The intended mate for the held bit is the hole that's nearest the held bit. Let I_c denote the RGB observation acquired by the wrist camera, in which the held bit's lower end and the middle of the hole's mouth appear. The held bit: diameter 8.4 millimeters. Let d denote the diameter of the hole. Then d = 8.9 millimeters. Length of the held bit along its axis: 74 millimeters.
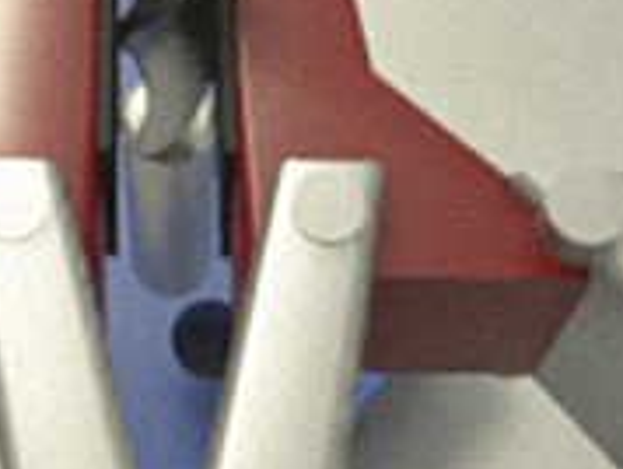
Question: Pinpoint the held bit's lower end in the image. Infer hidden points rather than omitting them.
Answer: [171, 260]
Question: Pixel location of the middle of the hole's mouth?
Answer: [211, 338]
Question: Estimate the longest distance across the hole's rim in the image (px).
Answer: 83 px
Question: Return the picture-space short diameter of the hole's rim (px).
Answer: 79 px
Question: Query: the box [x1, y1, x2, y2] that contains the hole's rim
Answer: [170, 299, 252, 379]
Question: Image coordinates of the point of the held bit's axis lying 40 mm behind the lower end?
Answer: [167, 77]
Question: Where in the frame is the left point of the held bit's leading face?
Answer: [138, 259]
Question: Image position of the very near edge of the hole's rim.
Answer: [210, 380]
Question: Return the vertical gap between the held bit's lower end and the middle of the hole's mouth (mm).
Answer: 15.6 mm
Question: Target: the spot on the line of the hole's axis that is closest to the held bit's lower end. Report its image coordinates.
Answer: [214, 288]
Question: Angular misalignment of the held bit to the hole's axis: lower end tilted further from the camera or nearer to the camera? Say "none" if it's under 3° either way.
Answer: none
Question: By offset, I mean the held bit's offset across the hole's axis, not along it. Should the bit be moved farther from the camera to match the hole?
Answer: No
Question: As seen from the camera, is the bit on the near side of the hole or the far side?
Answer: far
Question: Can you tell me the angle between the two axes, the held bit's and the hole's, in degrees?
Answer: 0°
